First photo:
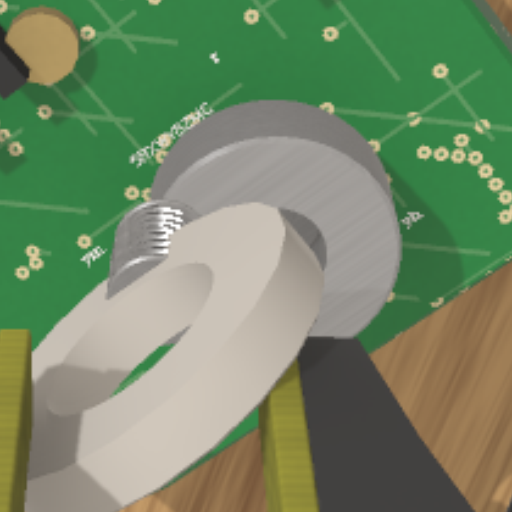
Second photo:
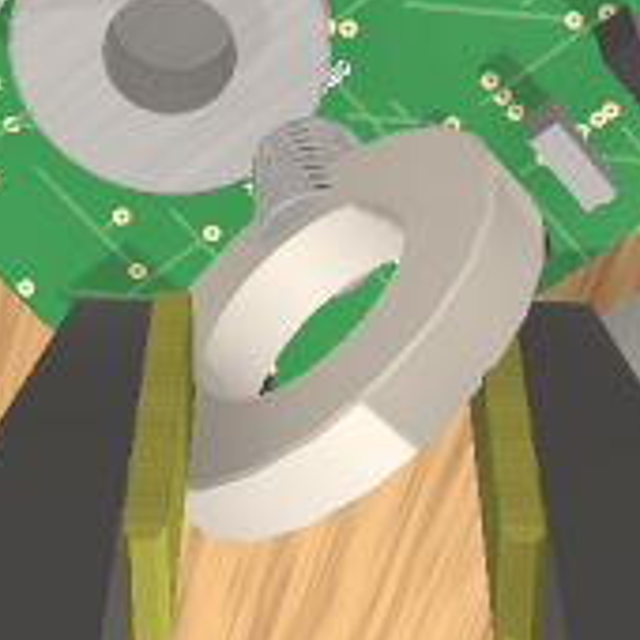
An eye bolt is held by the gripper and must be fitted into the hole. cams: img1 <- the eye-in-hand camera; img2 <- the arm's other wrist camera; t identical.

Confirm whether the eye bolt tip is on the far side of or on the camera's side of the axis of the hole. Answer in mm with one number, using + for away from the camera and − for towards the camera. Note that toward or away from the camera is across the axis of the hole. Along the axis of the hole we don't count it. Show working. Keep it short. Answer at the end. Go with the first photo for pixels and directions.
The first photo: leading end at (163, 241), hole at (274, 256)
The second photo: leading end at (309, 167), hole at (169, 53)
Let g be the gap along the axis, d the offset away from the first photo's camera, and s the offset to the right in the first photo
s ≈ -9.1 mm
In the first photo it looks -2.1 mm out along the axis: 0.45 g + 0.89 d + 0.06 s = -2.1
In the second photo it looks 6.3 mm out along the axis: 0.41 g - 0.9 d + 0.17 s = 6.3
Solving: g = 7.3 mm, d = -5.4 mm
Answer: -5.4

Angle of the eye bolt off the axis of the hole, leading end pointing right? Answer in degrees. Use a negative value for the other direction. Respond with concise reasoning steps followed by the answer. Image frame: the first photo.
Leading end at (163, 241)
30 mm back along its center line: (141, 436)
If it were straight, that would be at (159, 443)
The difference has a component of 18.3 px left
At about 15.11 px/mm, that's 18.3 / 15.11 = 1.2 mm
Its tail end leans asin(1.2 / 30) = 2° that way, so its leading end points right
Answer: 2

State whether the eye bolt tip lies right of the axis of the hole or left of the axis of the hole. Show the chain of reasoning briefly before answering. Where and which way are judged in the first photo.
Leading end at (163, 241), hole at (274, 256)
Gap along the axis ≈ 7.4 mm
Pushed straight in, it lands at (164, 202)
Its miss has a component of 107.1 px left
Scale that way ≈ 11.82 px/mm
Offset = 107.1 / 11.82 = 9.1 mm
Answer: Left

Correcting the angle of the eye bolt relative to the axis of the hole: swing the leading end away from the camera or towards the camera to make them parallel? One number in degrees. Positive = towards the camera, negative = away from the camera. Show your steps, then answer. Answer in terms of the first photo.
Leading end at (163, 241)
30 mm back along its center line: (141, 436)
If it were straight, that would be at (159, 443)
The difference has a component of 6.8 px towards the camera
At about 12.78 px/mm, that's 6.8 / 12.78 = 0.5 mm
Its tail end leans asin(0.5 / 30) = 1° that way, so its leading end points away from the camera
Answer: 1

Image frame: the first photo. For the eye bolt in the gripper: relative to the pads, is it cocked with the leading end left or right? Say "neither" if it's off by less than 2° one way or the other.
Right
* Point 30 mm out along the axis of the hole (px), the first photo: (292, 447)
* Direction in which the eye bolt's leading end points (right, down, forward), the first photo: [0.06, -0.48, 0.88]
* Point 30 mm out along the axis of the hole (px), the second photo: (145, 271)
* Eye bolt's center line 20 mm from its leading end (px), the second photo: (327, 327)
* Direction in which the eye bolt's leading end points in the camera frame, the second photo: [-0.06, -0.51, 0.86]
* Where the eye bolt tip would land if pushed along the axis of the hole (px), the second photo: (308, 119)

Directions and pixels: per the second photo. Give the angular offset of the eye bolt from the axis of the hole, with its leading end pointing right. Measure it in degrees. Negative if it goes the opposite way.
-2

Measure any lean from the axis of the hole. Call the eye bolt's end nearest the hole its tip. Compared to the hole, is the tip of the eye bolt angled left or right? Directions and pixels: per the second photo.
Left.
